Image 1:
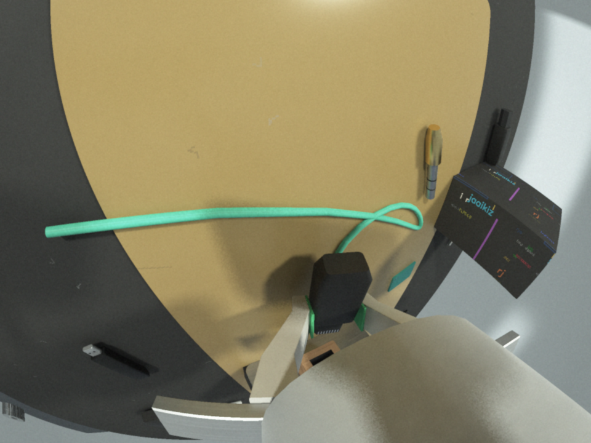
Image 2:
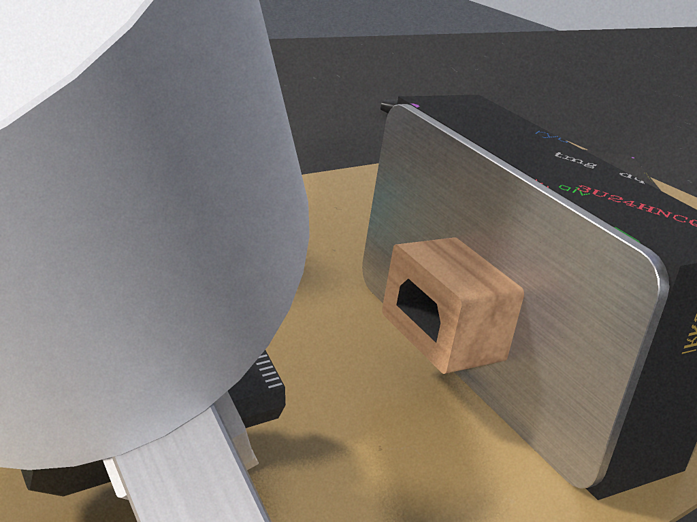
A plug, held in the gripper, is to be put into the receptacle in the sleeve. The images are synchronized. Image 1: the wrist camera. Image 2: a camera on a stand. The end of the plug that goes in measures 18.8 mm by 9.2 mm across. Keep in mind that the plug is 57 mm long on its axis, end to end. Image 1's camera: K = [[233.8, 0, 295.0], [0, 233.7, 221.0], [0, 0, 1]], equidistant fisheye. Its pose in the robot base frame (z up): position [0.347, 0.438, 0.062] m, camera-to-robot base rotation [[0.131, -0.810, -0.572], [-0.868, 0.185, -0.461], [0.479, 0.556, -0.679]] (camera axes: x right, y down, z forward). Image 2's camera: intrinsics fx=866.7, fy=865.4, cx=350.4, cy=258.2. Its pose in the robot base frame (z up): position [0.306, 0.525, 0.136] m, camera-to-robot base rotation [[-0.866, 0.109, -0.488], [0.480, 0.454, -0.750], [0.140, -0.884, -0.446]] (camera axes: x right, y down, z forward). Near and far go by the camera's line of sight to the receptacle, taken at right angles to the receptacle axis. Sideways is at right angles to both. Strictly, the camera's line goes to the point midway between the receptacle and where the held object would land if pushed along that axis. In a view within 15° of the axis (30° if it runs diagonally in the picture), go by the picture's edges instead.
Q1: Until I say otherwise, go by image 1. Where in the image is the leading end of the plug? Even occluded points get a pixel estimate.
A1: (326, 326)
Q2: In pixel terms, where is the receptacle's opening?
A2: (323, 359)
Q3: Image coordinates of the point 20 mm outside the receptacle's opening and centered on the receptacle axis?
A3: (330, 349)
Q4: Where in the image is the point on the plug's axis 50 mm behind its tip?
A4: (342, 273)
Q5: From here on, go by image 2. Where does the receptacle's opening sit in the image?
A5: (418, 307)
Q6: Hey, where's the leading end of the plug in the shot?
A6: (267, 374)
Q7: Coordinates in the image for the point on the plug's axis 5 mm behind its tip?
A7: (248, 379)
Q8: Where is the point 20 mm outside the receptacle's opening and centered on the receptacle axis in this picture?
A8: (352, 318)
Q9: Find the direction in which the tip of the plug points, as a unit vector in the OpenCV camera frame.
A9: [0.82, -0.16, 0.56]
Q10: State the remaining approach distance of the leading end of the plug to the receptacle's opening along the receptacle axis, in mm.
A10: 45 mm
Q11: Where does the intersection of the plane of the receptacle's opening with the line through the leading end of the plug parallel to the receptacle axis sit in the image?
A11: (425, 344)
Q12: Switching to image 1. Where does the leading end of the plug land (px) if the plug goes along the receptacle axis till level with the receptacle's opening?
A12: (311, 354)
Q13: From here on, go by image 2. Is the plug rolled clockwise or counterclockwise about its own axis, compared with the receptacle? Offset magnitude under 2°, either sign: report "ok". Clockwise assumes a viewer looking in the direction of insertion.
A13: clockwise
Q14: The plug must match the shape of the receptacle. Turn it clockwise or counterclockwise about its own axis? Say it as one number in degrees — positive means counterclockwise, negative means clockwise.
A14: +22
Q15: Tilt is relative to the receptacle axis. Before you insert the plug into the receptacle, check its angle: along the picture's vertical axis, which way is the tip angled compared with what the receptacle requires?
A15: Up
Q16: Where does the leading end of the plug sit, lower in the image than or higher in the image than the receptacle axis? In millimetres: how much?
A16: lower, 10 mm
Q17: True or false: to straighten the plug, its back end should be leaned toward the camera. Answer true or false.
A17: false
